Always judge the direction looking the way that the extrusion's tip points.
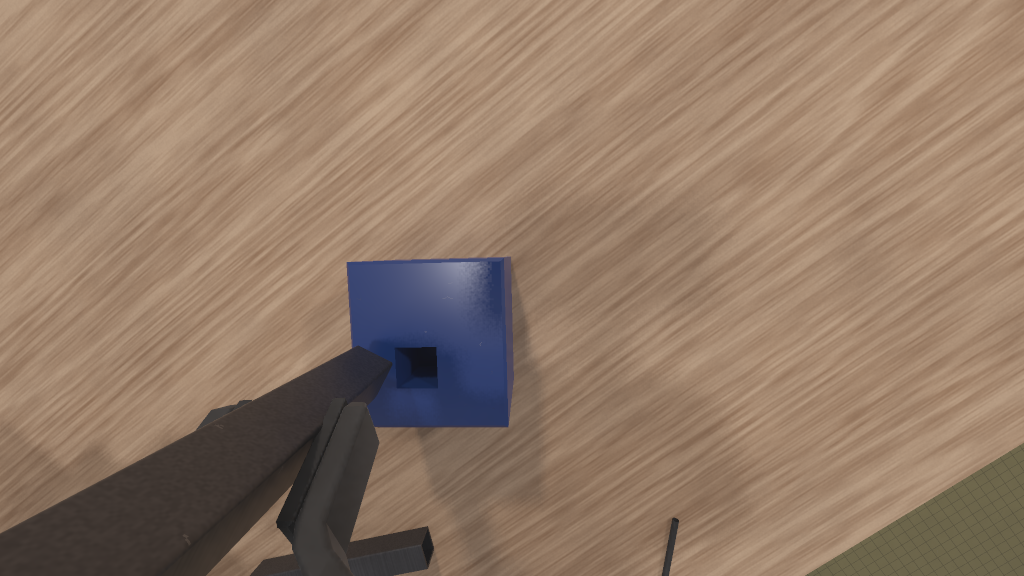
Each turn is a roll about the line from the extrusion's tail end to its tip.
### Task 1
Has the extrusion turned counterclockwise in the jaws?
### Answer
no
